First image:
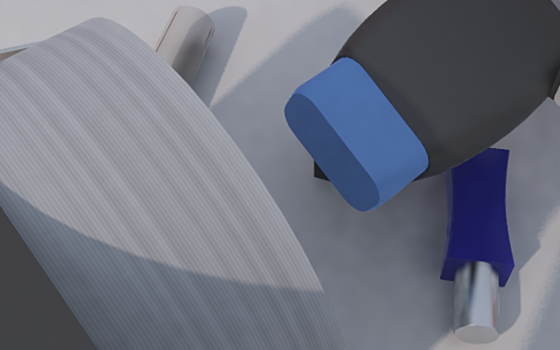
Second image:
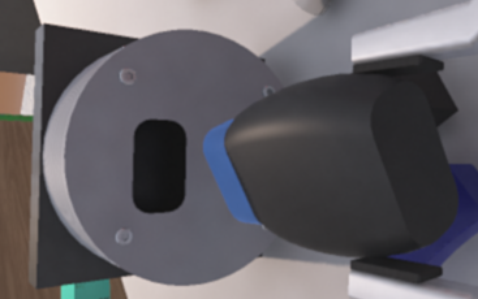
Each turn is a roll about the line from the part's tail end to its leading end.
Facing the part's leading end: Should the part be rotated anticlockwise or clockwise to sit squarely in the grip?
anticlockwise

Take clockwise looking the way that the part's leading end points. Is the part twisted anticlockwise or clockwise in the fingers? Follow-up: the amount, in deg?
anticlockwise, 26°

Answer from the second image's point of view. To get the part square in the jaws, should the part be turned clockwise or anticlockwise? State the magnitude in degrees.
clockwise, 26°

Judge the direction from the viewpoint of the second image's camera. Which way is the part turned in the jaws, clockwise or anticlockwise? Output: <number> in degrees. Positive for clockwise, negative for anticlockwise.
-26

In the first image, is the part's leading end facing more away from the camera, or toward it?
toward
